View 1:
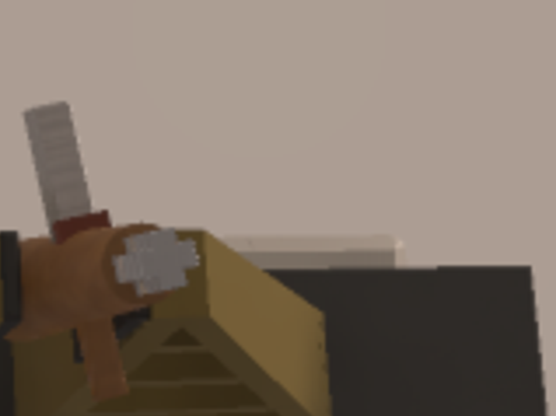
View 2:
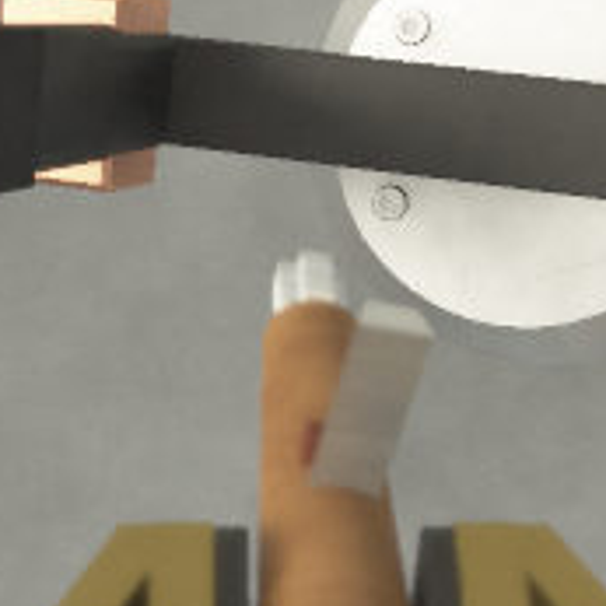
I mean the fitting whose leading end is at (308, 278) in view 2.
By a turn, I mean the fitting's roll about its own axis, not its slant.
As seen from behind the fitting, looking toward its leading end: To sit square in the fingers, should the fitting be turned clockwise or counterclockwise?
counterclockwise
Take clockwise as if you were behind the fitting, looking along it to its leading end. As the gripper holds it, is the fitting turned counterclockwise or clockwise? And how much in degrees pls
clockwise, 12 degrees
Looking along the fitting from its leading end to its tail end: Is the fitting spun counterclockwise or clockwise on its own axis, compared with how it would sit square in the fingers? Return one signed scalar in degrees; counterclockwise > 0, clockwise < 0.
12
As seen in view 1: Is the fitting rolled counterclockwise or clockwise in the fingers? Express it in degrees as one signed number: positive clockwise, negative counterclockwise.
-12
